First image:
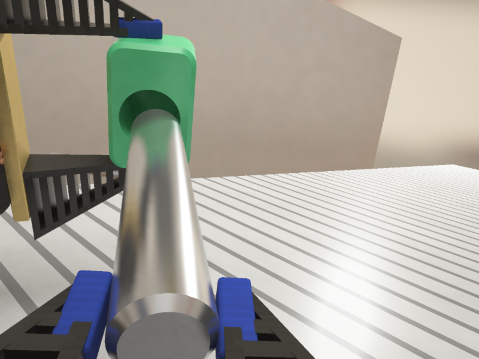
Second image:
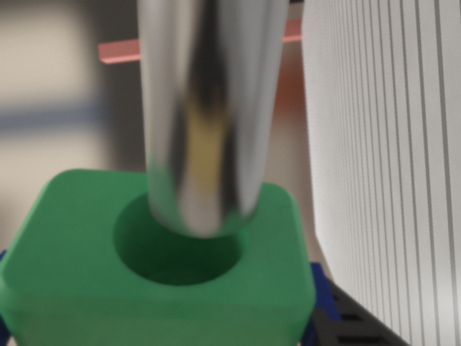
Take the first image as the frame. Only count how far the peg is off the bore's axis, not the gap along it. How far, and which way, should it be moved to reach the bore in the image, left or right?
3.2 mm left
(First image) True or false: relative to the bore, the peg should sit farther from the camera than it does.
False
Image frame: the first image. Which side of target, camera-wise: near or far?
Far.
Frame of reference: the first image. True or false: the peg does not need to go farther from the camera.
True
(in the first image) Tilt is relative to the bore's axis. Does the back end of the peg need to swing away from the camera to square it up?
Yes
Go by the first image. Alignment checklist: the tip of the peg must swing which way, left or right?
right
